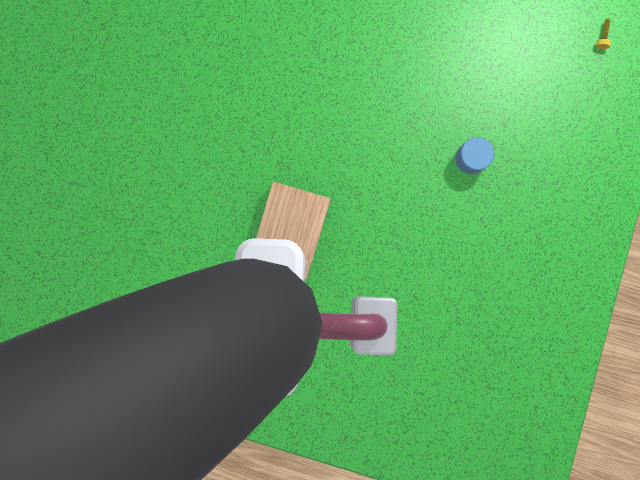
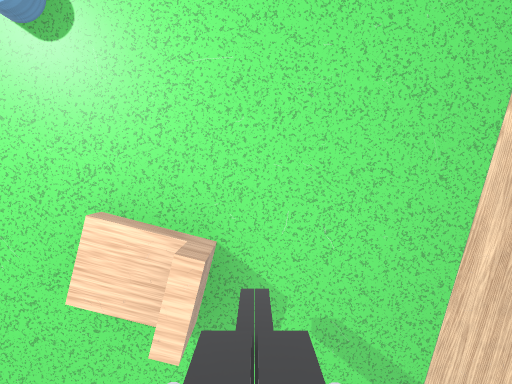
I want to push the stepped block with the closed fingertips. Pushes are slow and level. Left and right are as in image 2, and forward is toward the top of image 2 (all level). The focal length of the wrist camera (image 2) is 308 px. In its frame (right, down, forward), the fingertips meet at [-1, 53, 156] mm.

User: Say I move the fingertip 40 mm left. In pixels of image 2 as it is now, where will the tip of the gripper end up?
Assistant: [175, 297]

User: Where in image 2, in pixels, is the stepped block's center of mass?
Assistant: [153, 277]

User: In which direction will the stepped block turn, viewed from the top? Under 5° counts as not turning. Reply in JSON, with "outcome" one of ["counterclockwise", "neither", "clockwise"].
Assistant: {"outcome": "neither"}
